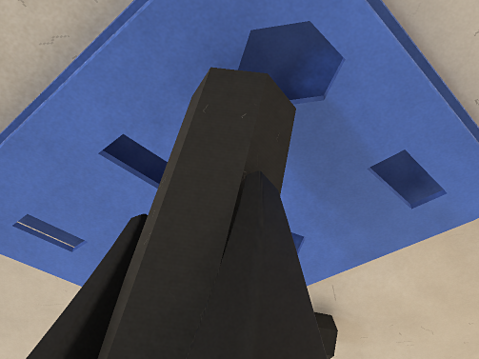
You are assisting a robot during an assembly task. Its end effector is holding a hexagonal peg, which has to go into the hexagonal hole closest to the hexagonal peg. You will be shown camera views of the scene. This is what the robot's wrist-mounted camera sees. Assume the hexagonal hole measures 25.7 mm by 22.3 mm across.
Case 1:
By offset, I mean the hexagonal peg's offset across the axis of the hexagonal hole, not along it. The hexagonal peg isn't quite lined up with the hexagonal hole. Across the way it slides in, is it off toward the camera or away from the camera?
away
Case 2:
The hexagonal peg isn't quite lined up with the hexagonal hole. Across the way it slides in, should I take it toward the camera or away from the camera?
toward
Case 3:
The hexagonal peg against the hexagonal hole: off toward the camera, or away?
away
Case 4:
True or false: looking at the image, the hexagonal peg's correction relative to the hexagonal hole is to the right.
True
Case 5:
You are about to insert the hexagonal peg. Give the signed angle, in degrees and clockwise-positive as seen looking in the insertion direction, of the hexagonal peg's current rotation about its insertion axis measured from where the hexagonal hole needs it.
+11°
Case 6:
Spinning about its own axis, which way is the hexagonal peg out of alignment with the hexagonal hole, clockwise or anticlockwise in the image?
It's out clockwise.
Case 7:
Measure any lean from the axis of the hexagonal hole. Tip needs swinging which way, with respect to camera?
Away from the camera.
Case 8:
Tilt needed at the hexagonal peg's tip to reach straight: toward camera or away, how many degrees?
Away, 11°
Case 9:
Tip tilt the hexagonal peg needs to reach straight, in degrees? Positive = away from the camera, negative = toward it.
+11°
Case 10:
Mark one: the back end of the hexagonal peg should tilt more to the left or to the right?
right
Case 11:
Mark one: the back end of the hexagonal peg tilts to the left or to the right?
left
